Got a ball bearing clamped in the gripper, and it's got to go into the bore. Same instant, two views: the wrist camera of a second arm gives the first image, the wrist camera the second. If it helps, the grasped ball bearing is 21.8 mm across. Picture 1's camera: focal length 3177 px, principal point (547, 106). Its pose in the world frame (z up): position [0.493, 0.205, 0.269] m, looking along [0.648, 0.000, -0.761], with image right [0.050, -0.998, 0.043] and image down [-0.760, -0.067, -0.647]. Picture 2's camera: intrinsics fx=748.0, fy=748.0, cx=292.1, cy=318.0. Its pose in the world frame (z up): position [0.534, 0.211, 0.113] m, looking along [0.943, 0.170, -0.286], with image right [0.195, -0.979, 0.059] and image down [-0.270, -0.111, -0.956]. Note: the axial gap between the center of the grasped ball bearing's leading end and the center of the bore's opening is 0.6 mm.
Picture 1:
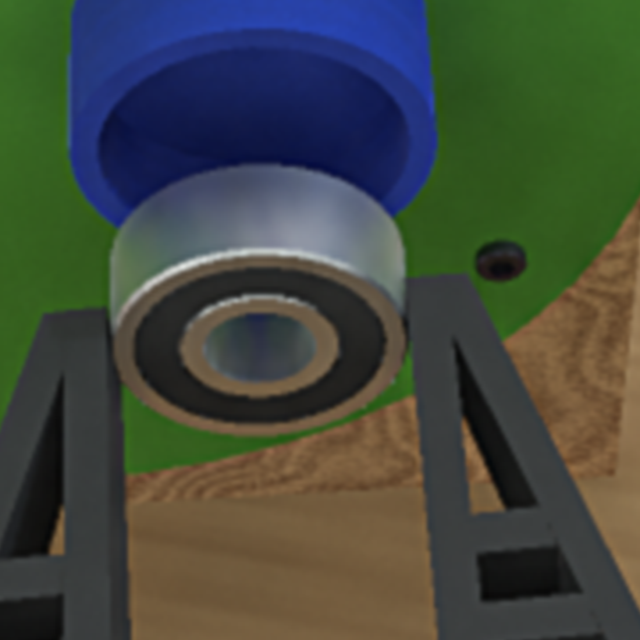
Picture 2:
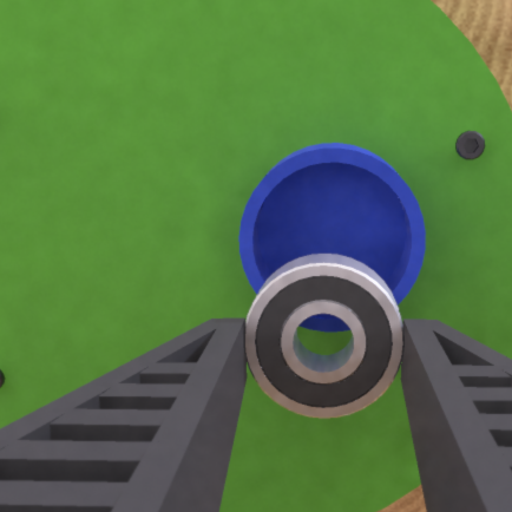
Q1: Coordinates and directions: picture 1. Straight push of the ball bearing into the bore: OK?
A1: No. Tilt the ball bearing's back end 2° to the far side, pivoting on its leading end. Shift the ball bearing 12 mm to the near side. Then push it straight in.
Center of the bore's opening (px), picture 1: (254, 150)
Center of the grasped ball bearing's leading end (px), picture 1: (258, 262)
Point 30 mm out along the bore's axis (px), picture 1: (270, 502)
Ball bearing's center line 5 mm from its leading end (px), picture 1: (259, 314)
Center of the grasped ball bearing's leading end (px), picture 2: (324, 327)
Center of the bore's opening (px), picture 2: (331, 243)
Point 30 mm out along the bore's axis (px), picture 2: (331, 298)
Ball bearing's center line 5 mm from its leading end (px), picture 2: (323, 336)
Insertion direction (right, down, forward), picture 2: [0.05, -0.28, 0.96]
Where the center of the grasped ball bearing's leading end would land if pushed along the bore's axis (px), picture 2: (324, 326)
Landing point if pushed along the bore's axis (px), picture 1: (257, 255)
